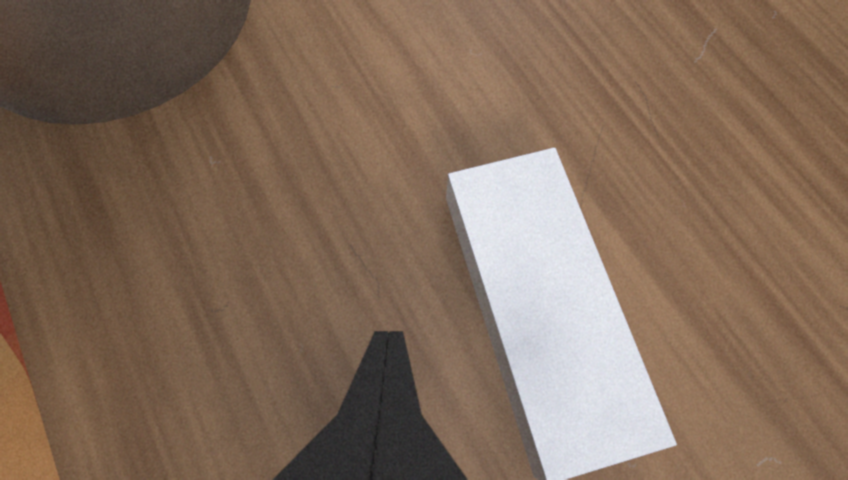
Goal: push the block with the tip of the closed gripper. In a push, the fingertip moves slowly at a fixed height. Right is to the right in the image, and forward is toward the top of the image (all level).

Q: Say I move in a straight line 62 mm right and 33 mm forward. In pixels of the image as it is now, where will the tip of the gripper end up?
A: (588, 239)

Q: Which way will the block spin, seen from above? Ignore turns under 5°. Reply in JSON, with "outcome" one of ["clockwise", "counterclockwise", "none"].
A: {"outcome": "clockwise"}

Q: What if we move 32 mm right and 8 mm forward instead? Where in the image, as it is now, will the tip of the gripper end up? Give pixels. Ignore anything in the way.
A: (498, 319)

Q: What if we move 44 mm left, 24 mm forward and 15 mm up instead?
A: (233, 251)
